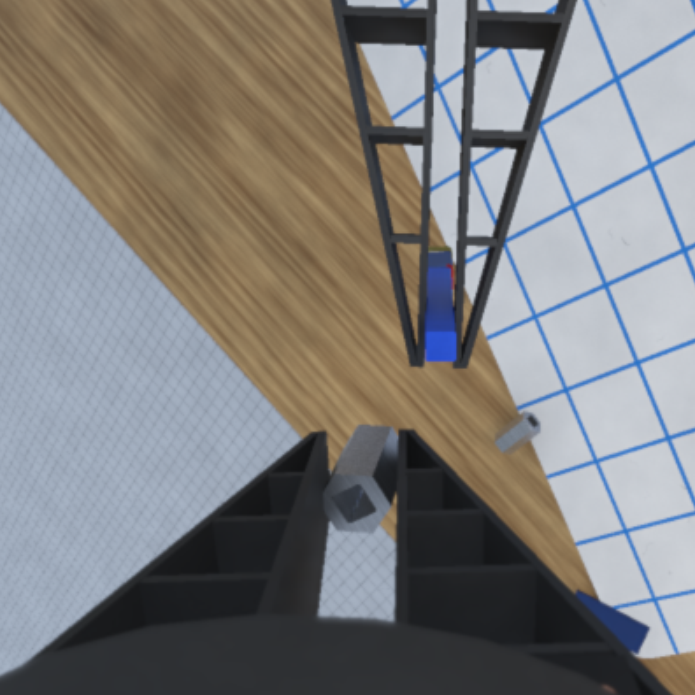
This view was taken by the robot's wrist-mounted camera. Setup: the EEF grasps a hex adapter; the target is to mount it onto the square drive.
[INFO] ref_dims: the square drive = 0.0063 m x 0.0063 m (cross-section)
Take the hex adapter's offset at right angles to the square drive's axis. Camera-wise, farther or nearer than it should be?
Farther

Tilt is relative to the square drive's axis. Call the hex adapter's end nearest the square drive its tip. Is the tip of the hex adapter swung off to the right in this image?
Yes.

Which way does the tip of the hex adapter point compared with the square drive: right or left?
Right

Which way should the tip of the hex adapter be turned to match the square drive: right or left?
Left

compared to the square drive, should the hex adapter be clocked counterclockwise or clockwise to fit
clockwise

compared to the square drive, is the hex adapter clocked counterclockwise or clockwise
counterclockwise

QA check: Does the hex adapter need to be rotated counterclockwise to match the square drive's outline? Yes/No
No

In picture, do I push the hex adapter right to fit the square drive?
Yes

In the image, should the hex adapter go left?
No

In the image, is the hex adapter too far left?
Yes

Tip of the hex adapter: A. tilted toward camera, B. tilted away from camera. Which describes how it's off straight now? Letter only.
A

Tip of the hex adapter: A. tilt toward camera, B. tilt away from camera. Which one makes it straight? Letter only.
B
